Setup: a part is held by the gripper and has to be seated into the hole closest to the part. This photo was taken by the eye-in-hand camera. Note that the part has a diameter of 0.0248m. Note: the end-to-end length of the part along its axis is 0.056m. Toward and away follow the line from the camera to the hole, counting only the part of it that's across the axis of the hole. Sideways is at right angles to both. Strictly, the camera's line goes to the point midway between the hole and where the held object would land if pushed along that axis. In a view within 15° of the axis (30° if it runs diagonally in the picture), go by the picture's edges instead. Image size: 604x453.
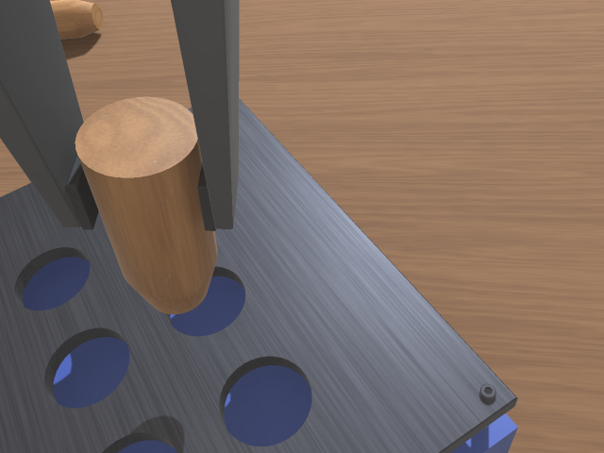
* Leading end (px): x=177, y=288
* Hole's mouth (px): x=205, y=299
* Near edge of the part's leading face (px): x=188, y=311
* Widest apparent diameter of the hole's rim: 84 px
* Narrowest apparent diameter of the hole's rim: 66 px
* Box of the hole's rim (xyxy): [165, 266, 245, 336]
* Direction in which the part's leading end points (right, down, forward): [-0.02, 0.64, 0.77]
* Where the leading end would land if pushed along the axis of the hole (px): x=200, y=332
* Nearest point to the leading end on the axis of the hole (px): x=183, y=254
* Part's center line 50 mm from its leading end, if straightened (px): x=109, y=158

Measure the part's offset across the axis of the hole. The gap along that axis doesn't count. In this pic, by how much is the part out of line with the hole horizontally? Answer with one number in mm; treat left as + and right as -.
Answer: +5.7 mm

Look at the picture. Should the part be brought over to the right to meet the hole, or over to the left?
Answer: right

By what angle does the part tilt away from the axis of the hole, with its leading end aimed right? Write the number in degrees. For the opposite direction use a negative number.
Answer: -7

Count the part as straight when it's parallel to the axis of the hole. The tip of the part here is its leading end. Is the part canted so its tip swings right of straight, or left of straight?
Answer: Left

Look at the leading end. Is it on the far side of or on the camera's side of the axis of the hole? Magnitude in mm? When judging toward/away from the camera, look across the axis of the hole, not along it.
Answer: Camera's side, 10.5 mm

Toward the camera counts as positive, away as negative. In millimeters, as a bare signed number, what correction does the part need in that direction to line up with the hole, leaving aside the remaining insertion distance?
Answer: -10.5
